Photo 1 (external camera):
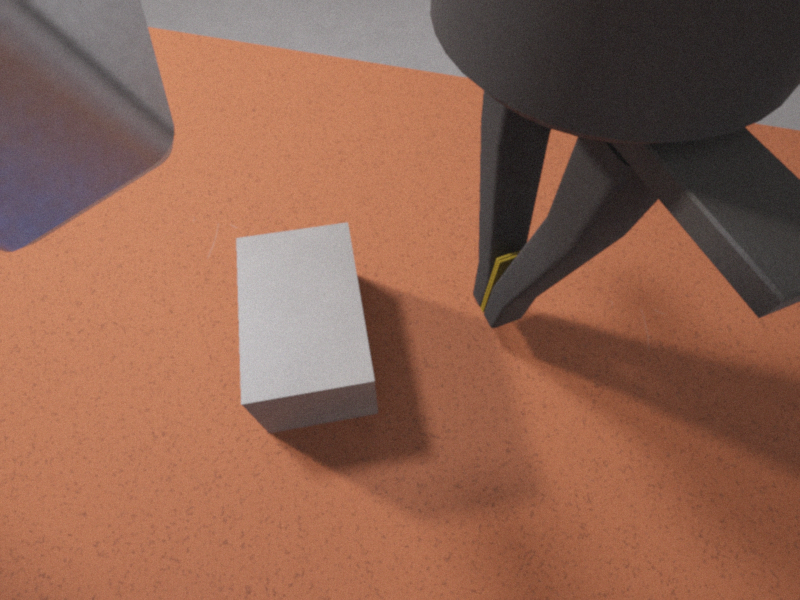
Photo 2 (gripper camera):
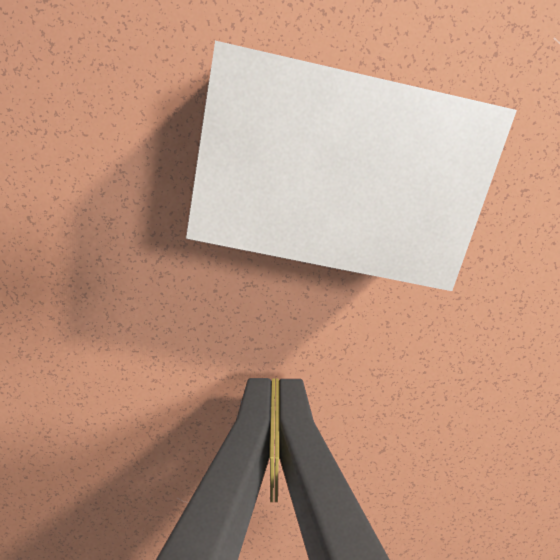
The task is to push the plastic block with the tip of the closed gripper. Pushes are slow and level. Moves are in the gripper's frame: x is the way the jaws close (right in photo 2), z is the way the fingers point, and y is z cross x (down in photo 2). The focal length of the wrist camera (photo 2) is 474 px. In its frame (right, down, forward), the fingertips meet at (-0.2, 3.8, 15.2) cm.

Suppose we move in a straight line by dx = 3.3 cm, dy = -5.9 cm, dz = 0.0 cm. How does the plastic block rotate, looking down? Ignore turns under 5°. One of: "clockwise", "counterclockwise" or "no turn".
counterclockwise

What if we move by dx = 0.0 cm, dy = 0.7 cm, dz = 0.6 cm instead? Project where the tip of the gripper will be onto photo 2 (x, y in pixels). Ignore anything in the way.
(274, 405)

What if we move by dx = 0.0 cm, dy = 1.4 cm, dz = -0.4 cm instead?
(274, 441)
